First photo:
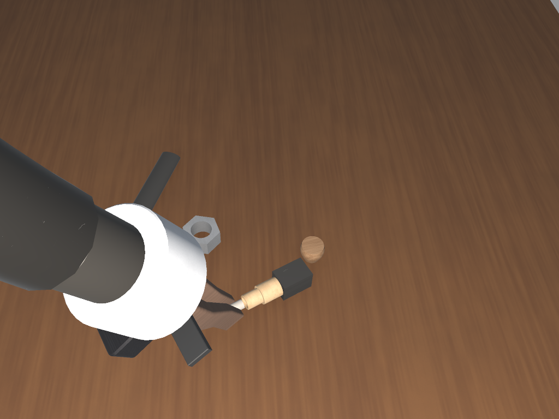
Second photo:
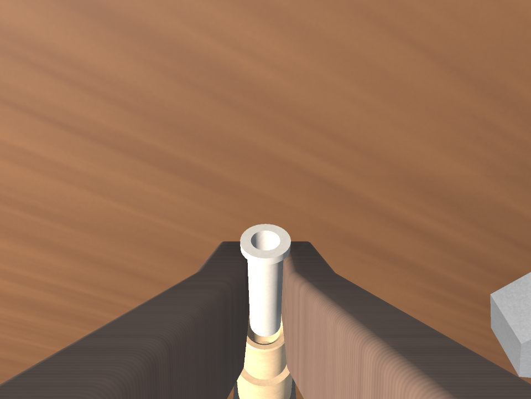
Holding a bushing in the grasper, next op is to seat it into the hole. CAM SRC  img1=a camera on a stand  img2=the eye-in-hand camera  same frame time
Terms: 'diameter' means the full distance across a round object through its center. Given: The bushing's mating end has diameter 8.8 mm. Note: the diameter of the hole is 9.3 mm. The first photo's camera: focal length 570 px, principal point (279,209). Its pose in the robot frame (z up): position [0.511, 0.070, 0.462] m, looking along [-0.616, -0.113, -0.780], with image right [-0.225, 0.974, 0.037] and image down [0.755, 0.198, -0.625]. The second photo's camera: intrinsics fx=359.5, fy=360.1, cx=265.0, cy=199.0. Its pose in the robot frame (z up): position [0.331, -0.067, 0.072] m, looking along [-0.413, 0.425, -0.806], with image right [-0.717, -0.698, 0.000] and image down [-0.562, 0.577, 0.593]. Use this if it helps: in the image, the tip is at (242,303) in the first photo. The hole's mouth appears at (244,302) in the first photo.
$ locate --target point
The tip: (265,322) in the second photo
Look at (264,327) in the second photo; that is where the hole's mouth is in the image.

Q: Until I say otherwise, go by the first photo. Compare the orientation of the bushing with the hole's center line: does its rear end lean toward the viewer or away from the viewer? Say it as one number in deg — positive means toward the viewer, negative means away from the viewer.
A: 0
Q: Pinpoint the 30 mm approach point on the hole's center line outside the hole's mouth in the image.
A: (214,317)
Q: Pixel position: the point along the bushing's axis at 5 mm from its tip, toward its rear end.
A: (237,306)
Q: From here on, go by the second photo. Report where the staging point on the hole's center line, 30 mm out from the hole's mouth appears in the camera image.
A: (264,252)
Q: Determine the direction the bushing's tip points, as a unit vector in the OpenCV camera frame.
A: [0.00, 0.81, 0.59]
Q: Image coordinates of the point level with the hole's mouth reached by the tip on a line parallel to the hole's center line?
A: (265,327)
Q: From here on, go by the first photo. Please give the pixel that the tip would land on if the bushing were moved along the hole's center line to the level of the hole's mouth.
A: (244,302)
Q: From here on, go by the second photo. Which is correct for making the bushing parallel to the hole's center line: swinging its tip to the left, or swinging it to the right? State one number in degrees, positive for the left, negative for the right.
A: 0
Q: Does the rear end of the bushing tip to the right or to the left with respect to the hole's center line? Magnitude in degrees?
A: 0°
